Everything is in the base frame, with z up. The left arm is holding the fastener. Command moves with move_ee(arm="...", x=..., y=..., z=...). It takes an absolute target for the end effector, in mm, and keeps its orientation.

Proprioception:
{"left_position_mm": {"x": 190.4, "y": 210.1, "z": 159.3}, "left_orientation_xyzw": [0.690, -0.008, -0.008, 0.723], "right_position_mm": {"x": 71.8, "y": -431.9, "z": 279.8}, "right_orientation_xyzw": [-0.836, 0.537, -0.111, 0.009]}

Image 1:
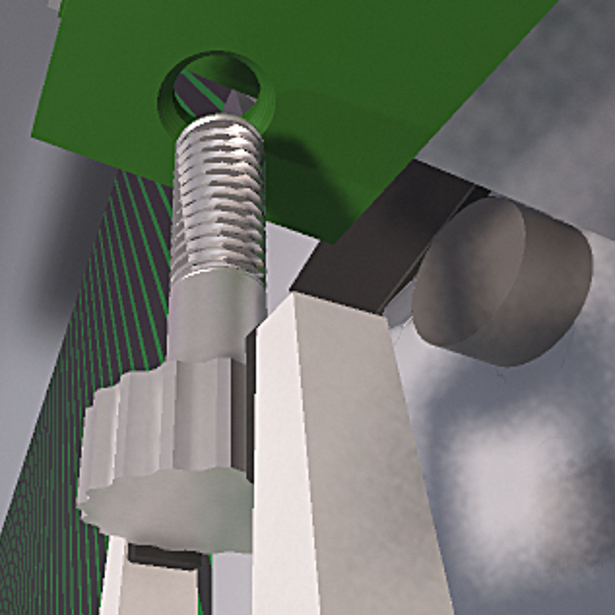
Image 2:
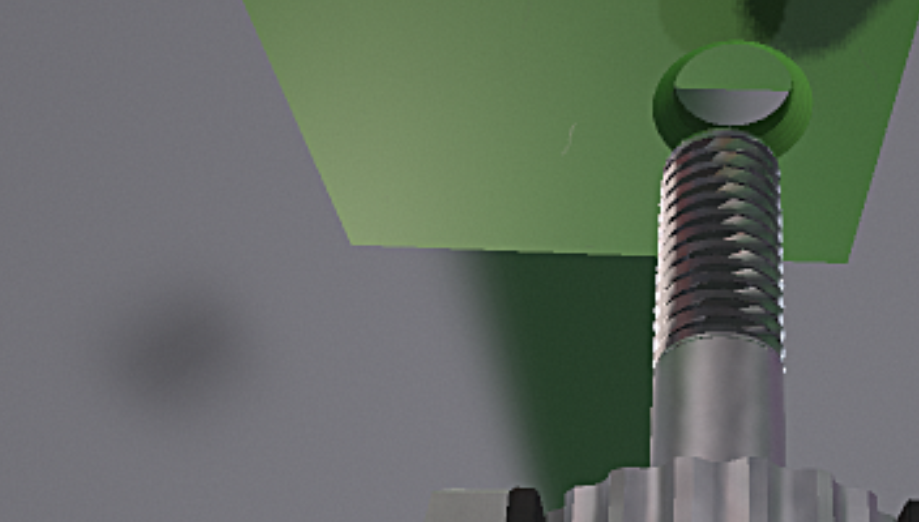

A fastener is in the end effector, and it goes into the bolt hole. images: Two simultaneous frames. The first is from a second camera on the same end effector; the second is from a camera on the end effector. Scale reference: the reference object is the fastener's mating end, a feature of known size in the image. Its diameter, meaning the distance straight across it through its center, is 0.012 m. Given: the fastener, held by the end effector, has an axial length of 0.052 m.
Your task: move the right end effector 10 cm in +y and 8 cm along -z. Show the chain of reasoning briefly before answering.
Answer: Now at {"x": 71.8, "y": -431.9, "z": 279.8}
Move by {"x": 0.0, "y": 100.0, "z": -80.0}
x: 71.8 + 0.0 = 71.8
y: -431.9 + 100.0 = -331.9
z: 279.8 - 80.0 = 199.8
Answer: move_ee(arm="right", x=71.8, y=-331.9, z=199.8)
